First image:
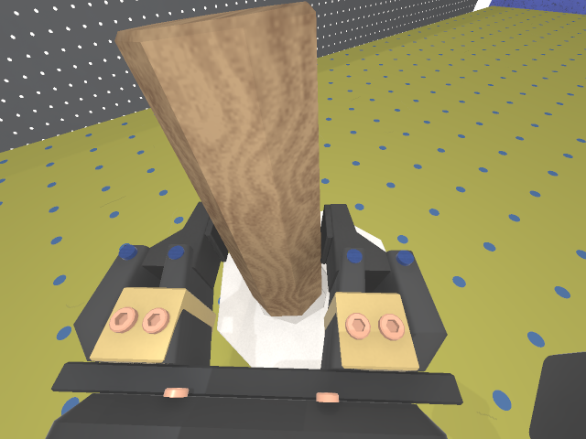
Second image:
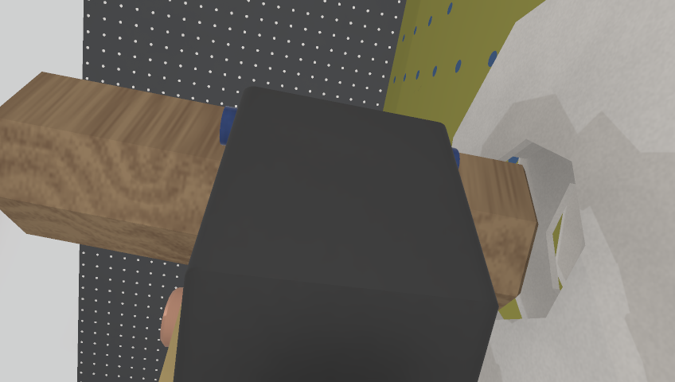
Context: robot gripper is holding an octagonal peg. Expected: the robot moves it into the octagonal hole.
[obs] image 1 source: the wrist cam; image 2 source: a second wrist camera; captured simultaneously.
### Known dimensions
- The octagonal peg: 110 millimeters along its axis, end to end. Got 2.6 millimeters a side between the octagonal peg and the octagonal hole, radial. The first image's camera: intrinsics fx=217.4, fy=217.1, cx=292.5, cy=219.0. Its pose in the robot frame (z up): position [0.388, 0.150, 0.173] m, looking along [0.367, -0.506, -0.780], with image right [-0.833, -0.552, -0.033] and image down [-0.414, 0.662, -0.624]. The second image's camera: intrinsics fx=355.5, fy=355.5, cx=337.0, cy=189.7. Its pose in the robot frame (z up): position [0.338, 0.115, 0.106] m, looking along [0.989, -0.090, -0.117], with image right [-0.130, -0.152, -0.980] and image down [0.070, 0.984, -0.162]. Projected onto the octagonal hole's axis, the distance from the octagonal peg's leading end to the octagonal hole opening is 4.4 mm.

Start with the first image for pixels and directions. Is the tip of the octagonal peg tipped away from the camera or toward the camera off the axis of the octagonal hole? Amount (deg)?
6° toward

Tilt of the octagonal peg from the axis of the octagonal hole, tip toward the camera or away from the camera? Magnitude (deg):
6° toward

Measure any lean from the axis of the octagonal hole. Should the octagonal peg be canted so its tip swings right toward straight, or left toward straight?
Left

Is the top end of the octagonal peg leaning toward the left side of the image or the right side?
Left side

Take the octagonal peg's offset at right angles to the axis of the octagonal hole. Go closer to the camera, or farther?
Farther.

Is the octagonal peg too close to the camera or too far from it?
Too close
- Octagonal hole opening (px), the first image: (291, 282)
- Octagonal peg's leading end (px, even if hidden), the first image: (287, 282)
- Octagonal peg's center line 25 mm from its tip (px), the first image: (281, 257)
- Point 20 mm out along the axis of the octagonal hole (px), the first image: (289, 266)
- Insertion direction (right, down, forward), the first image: [0.03, 0.62, 0.78]
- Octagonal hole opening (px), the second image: (511, 229)
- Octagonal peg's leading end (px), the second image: (493, 238)
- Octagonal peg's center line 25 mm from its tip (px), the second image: (394, 218)
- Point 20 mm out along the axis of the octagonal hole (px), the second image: (435, 217)
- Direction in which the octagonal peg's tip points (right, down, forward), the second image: [0.98, 0.19, 0.00]
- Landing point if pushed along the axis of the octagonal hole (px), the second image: (509, 240)
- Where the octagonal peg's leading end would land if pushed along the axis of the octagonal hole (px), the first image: (288, 285)

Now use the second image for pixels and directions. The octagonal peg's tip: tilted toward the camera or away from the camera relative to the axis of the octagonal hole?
Toward

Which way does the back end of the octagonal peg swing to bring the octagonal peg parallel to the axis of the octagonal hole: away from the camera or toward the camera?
Toward

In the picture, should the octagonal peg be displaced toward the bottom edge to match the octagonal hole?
No

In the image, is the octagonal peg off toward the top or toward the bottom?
Bottom
